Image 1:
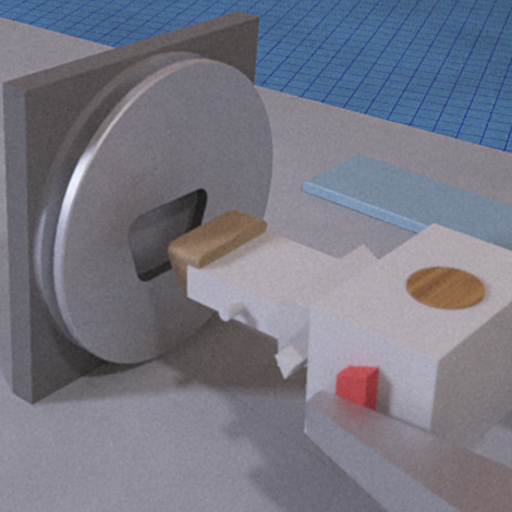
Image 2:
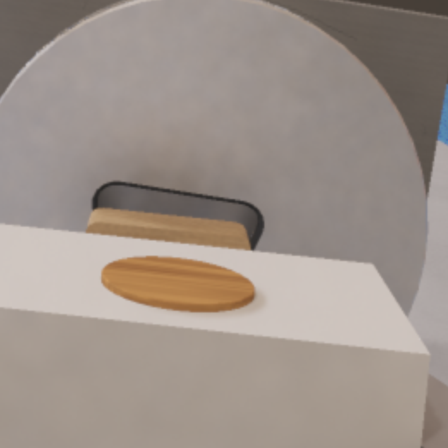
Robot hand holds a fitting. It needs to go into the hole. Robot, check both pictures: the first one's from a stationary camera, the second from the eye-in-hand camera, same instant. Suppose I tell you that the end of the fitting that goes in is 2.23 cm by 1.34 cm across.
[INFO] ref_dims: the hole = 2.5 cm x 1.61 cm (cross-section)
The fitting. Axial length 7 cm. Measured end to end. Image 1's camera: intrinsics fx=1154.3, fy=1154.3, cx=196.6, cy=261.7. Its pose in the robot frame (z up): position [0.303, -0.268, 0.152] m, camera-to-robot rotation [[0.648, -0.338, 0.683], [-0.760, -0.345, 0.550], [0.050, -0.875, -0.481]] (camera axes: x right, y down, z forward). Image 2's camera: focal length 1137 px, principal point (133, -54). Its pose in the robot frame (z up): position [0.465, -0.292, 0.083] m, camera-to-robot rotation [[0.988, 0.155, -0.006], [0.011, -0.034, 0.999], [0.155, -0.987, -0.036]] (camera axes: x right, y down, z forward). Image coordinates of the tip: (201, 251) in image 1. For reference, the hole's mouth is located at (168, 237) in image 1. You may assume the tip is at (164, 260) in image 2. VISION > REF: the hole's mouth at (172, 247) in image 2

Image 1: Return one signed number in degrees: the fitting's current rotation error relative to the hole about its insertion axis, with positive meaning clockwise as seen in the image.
-3
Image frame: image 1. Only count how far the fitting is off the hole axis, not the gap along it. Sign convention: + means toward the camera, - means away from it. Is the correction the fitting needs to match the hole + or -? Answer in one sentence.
The correction is -.
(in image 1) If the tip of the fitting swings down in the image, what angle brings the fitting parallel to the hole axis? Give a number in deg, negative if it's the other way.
-1
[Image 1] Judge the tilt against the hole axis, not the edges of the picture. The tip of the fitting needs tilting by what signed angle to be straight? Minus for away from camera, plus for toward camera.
+2°
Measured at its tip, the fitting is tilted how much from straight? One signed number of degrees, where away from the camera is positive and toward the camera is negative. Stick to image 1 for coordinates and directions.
+2°
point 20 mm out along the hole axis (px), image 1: (238, 268)
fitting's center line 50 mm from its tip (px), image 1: (396, 335)
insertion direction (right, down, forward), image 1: [-0.76, -0.35, 0.55]
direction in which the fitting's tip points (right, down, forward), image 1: [-0.75, -0.33, 0.58]
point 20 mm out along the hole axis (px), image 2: (176, 291)
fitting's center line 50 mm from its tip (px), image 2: (162, 400)
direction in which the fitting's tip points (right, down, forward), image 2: [0.03, 0.00, 1.00]
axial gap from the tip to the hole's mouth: 10.9 mm
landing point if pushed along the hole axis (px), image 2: (163, 237)
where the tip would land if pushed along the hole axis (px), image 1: (163, 234)
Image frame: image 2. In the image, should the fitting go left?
No
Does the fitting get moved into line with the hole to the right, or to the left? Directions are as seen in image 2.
right
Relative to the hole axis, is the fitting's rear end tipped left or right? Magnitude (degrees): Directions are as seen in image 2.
left, 1 degree
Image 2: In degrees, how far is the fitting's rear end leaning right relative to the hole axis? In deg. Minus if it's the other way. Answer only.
-1
